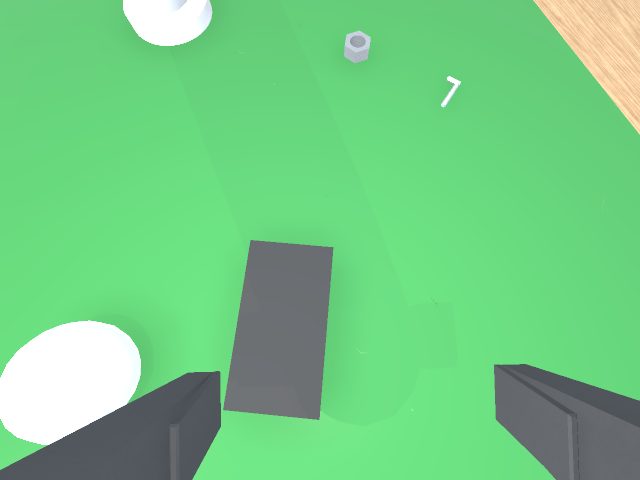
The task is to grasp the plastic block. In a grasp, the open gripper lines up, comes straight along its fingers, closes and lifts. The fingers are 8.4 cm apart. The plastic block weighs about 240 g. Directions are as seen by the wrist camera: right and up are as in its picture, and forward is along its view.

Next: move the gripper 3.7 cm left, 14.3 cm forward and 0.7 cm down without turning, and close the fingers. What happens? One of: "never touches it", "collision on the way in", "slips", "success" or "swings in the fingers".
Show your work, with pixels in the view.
Open fingertips: (233, 311) and (341, 309)
Their height above the table: 1.6 cm
Way in: clear.
The fingers overlap it by 2.4 cm from their tips.
Width at the pads: 6.5 cm
Once gripped, the pads press on it about 5° from head-on.
Weight: about 240 g
Center of mass: (285, 323)
The pads can hold that.
Answer: success

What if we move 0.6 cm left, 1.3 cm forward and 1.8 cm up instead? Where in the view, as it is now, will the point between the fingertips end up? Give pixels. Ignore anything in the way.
(335, 324)

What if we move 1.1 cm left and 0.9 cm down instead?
(323, 424)

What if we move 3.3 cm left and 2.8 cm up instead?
(250, 304)

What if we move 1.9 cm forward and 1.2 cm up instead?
(351, 337)

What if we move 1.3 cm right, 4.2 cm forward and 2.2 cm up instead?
(374, 296)

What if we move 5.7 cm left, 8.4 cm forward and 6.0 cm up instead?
(242, 219)

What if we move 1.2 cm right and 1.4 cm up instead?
(397, 349)
